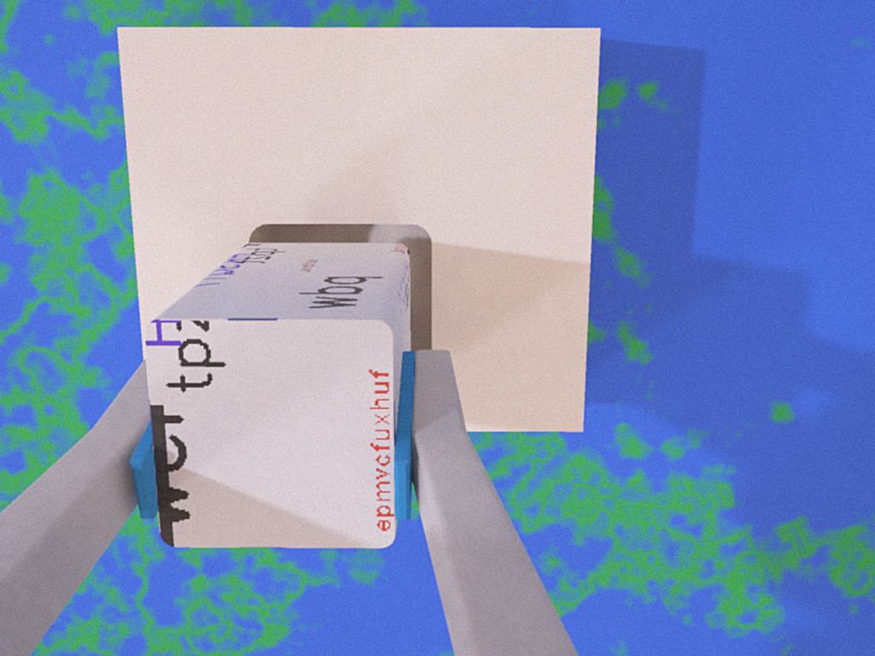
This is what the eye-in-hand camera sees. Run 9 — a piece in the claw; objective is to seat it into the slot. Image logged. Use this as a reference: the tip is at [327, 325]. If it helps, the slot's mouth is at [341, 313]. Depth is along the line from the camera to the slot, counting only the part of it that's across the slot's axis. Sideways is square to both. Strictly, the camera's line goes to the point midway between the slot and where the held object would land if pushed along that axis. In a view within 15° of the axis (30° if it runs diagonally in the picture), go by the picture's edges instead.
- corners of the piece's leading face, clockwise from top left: [240, 242], [409, 243], [410, 403], [248, 403]
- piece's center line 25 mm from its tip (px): [308, 364]
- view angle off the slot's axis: 15°
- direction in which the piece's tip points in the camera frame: [0.01, -0.25, 0.97]
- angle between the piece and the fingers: 13°
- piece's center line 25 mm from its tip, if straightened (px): [308, 364]
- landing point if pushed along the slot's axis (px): [331, 316]
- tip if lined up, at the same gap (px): [338, 321]

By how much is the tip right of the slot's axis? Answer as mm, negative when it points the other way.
-1.6

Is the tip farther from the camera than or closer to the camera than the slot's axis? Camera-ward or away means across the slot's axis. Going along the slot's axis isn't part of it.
farther

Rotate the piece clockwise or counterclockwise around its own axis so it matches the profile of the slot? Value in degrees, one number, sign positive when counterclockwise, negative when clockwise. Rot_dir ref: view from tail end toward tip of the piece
0
